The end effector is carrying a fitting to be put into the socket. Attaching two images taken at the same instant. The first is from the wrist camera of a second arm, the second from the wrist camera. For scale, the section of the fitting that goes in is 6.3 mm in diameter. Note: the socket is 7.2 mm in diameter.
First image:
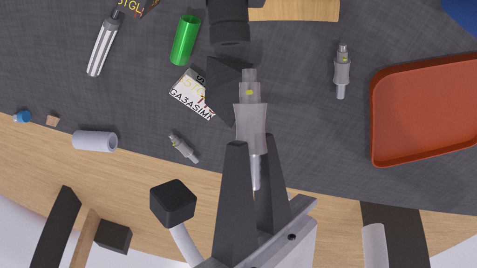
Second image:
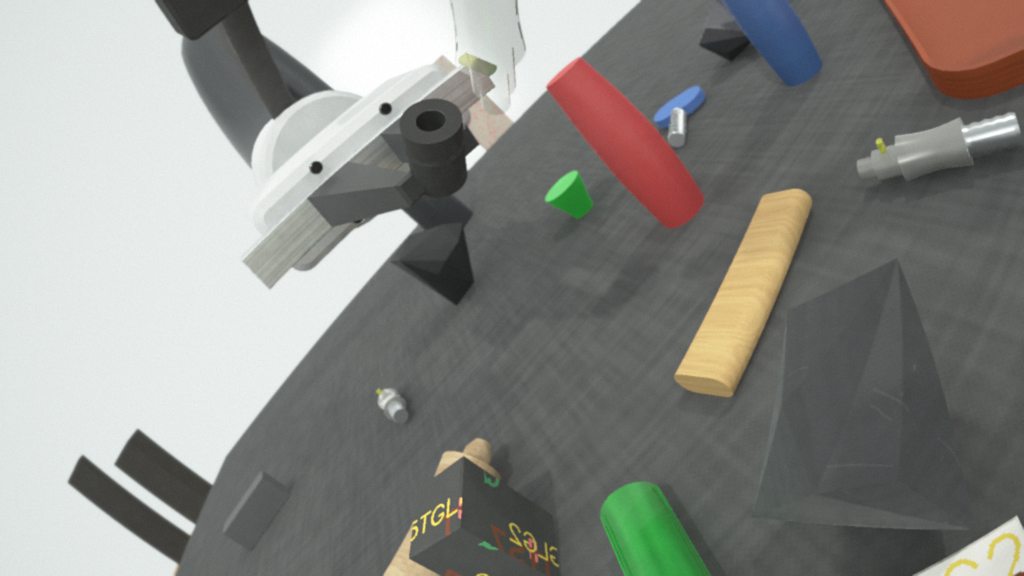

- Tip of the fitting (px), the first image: (249, 69)
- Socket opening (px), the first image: (230, 44)
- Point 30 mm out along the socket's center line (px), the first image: (235, 121)
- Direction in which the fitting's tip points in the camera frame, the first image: [-0.02, -0.98, -0.19]
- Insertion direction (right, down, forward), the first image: [-0.07, -0.97, -0.24]
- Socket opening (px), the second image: (430, 120)
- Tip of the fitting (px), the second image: (496, 105)
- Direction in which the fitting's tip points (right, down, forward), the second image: [0.06, 0.40, 0.91]
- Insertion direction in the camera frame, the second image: [0.00, 0.40, 0.92]
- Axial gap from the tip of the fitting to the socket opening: 10 mm
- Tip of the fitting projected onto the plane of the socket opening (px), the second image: (497, 133)
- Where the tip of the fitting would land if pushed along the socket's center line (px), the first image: (247, 48)
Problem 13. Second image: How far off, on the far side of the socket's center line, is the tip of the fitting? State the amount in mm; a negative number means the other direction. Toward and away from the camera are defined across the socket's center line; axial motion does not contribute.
-7
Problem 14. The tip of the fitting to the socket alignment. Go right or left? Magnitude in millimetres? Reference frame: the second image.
16 mm left
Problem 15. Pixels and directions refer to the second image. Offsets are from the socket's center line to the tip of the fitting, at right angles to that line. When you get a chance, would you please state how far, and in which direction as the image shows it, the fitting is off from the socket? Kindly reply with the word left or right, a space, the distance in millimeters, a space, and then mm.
right 16 mm
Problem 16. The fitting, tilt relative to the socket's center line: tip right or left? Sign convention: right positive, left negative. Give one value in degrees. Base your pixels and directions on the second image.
3.8
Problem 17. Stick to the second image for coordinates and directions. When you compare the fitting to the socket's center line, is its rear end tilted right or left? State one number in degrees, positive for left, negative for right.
3.8
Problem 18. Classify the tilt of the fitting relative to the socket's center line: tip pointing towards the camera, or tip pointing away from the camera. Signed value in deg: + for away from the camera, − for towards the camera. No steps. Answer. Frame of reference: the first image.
3.0
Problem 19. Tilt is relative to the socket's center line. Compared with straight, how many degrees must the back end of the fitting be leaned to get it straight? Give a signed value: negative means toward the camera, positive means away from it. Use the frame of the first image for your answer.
+3.0°
